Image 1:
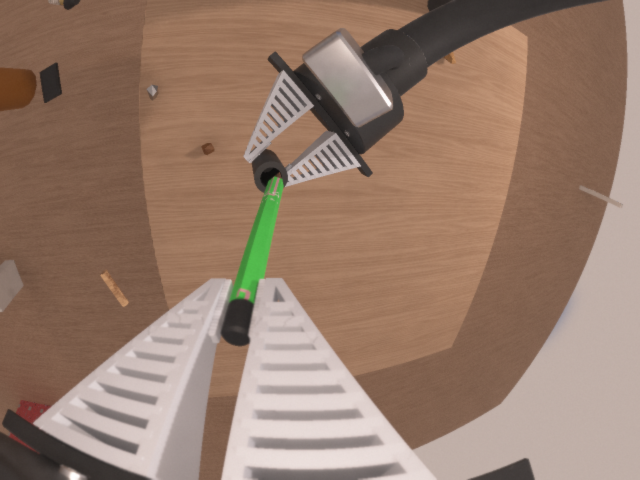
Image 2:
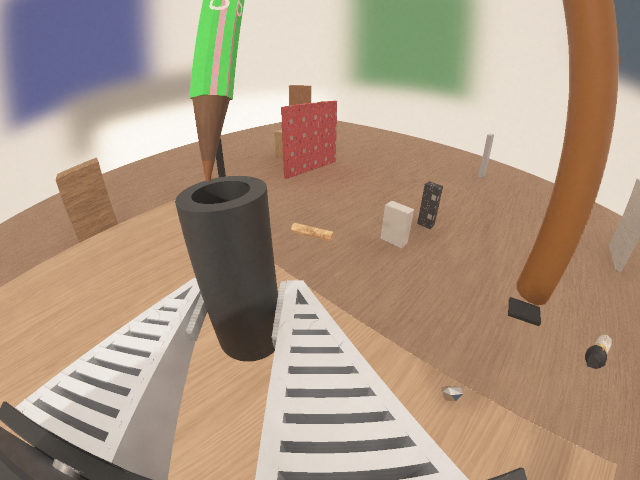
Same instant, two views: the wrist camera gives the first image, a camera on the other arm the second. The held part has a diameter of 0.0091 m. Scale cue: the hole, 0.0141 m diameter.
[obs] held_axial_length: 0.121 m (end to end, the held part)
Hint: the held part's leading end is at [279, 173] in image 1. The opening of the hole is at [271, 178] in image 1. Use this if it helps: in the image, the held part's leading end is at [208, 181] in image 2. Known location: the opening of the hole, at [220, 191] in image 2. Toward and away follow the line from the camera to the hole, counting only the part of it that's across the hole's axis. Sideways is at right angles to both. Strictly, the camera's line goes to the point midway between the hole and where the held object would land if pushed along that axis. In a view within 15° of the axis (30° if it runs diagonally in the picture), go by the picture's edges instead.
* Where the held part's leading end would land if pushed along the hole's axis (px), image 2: [211, 202]
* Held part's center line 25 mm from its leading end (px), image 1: [274, 189]
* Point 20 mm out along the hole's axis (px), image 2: [210, 104]
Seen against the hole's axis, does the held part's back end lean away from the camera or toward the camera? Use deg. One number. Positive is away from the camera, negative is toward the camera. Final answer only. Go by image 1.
1
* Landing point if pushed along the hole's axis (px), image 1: [278, 171]
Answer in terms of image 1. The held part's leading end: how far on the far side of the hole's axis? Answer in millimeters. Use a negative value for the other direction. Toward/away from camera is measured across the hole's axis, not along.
-2.1
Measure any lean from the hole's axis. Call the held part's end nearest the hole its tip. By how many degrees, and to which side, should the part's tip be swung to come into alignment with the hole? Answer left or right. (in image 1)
15 degrees, left
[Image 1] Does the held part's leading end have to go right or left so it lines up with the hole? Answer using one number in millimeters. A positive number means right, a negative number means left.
-6.0
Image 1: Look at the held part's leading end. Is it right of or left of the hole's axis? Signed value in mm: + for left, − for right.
-6.0
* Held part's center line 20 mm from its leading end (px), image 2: [212, 85]
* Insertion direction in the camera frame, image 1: [-0.26, -0.46, 0.85]
